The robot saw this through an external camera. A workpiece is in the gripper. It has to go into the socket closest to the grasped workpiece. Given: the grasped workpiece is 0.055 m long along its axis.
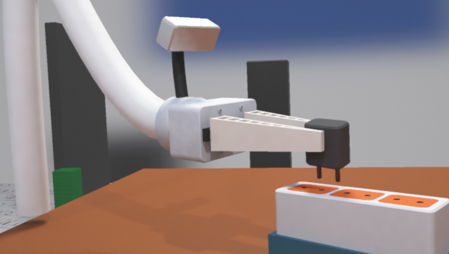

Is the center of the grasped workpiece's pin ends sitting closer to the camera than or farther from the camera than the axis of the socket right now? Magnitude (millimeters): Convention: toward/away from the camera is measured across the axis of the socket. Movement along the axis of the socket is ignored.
Unclear from this view: probably between 7.0 mm closer and 11.0 mm farther. I'd look again from closer, or from another side.
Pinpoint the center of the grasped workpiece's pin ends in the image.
(328, 179)
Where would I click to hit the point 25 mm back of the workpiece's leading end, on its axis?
(327, 154)
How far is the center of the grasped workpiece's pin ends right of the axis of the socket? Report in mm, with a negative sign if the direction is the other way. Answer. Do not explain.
+14.5
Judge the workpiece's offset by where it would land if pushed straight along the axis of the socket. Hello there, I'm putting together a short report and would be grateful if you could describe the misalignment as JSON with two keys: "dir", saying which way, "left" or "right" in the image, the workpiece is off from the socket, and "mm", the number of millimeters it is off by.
{"dir": "right", "mm": 14.5}
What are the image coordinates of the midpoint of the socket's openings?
(312, 188)
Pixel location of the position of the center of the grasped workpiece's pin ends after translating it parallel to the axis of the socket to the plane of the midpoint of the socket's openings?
(328, 187)
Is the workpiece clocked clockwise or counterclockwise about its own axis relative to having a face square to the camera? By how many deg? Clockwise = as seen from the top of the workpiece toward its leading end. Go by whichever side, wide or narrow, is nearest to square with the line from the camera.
28.9 degrees clockwise
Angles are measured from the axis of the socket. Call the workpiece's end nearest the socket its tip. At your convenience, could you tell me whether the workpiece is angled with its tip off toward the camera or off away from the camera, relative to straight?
Away
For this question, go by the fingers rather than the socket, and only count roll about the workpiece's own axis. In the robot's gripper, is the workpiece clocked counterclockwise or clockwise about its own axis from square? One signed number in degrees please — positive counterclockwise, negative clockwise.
+0.1
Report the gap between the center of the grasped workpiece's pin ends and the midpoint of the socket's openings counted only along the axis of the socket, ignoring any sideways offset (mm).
7.6
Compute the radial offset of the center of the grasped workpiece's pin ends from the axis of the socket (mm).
14.8
